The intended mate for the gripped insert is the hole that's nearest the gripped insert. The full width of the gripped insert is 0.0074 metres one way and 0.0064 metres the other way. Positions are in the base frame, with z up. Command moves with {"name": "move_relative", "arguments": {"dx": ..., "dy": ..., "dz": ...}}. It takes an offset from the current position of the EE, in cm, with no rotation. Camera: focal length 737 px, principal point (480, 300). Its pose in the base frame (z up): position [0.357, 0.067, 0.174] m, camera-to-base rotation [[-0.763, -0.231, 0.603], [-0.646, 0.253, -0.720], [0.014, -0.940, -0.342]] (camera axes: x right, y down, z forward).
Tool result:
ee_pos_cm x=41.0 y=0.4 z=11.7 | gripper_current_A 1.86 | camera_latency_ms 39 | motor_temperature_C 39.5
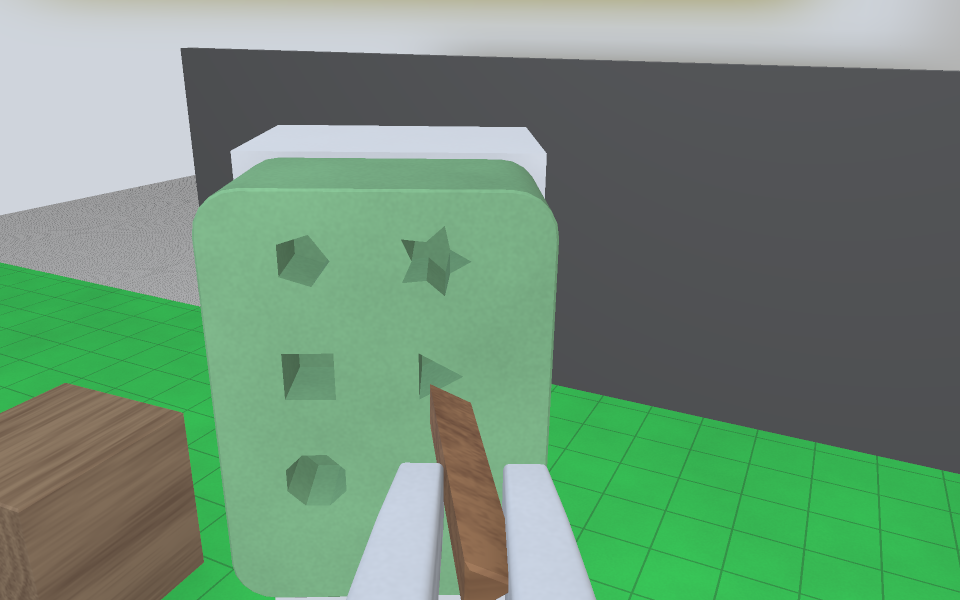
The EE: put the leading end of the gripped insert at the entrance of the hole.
{"name": "move_relative", "arguments": {"dx": 0.8, "dy": -0.6, "dz": 0.0}}
